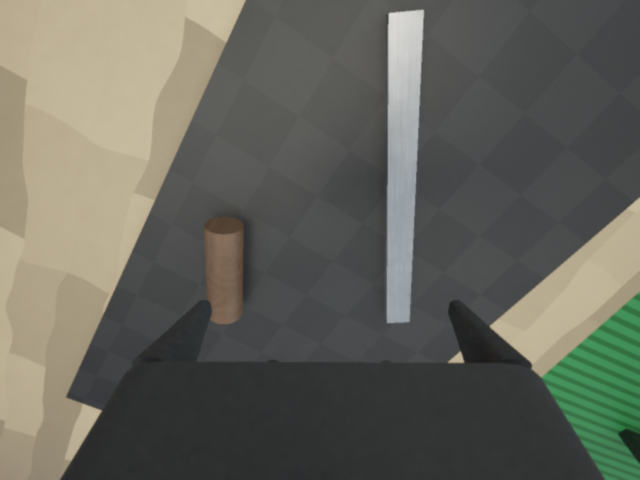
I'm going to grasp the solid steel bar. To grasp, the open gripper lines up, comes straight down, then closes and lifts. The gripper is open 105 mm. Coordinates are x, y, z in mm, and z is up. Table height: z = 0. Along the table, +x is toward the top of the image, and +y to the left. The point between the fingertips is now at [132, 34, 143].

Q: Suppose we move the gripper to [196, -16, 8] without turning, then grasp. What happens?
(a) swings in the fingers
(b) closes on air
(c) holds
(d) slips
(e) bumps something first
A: a

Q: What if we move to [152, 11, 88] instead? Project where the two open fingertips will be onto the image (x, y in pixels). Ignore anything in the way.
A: [277, 214] and [469, 213]

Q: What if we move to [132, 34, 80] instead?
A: [240, 239] and [418, 238]

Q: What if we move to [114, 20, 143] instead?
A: [247, 337] and [472, 338]

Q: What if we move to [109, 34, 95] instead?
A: [239, 284] and [418, 284]
